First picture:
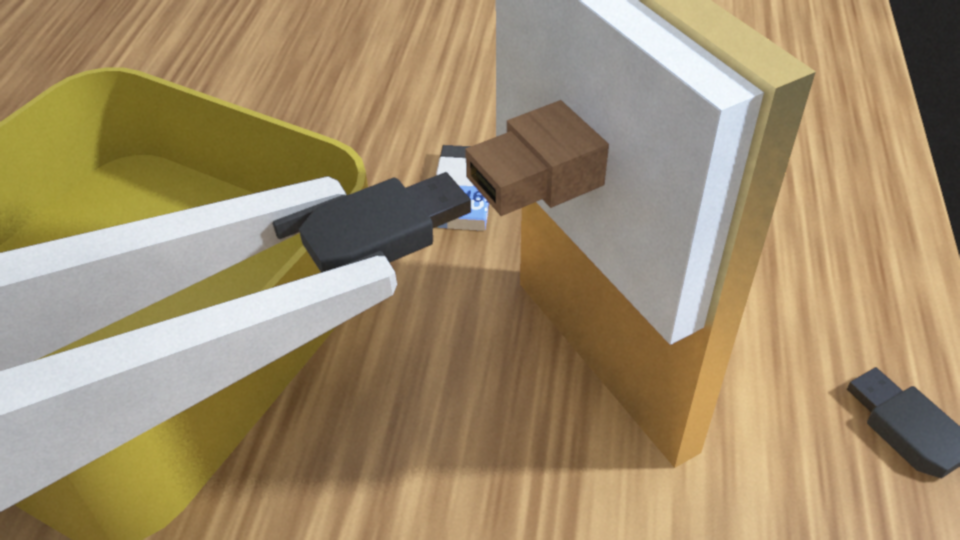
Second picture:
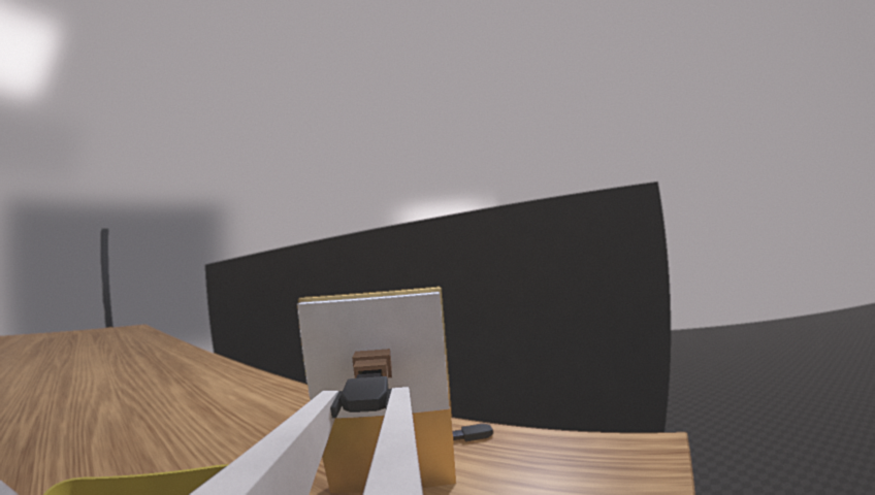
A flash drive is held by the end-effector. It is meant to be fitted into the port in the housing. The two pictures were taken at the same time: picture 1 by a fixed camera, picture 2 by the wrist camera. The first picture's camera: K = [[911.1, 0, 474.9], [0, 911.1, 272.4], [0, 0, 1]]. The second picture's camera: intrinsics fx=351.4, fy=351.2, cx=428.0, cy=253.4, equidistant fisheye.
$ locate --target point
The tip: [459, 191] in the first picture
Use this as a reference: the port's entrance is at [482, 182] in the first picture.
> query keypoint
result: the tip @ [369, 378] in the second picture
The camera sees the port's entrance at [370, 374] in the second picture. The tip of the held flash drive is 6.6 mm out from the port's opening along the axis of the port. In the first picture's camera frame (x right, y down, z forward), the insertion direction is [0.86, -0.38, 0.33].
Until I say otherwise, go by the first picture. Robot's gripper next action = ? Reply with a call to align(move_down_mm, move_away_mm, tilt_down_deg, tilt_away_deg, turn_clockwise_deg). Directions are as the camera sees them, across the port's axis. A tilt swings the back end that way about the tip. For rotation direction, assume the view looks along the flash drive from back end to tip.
align(0.1, 0.1, 0, 0, 0)
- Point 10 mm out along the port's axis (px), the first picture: [446, 196]
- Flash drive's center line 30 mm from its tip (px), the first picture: [345, 237]
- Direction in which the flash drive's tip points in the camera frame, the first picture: [0.86, -0.38, 0.34]
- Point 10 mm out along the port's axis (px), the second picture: [369, 380]
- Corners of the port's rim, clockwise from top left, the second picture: [358, 370], [381, 369], [382, 377], [359, 379]
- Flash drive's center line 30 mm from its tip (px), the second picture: [365, 398]
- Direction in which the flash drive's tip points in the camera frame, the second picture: [-0.10, 0.06, 0.99]
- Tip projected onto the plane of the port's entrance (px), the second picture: [370, 374]
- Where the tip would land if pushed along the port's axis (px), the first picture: [482, 182]
